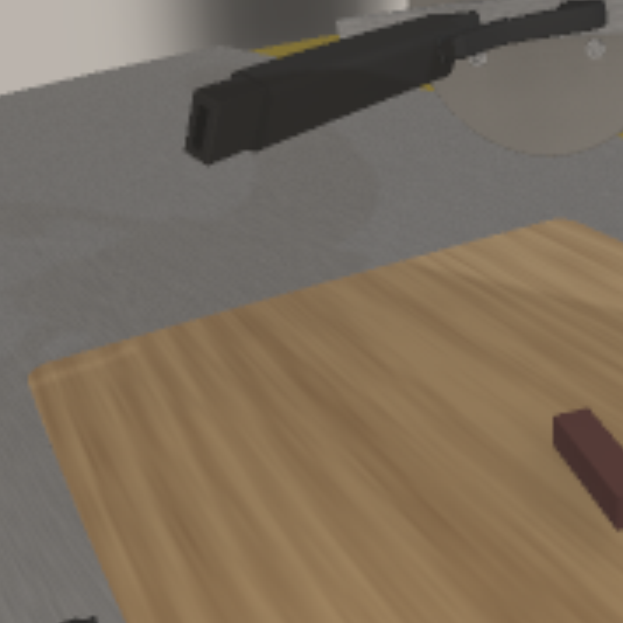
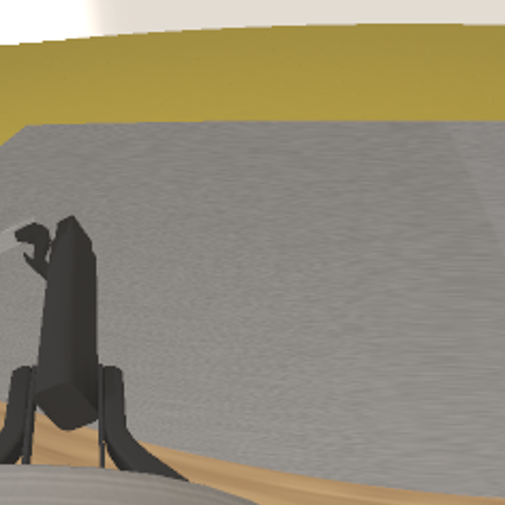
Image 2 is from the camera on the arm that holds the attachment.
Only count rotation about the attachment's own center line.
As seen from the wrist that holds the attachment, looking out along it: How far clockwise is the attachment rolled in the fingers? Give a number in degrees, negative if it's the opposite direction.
-30
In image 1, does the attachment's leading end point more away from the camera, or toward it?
Toward
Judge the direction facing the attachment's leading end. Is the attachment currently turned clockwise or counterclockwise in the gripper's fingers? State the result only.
Clockwise
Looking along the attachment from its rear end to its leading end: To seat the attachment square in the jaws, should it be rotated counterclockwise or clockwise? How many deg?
30 degrees clockwise
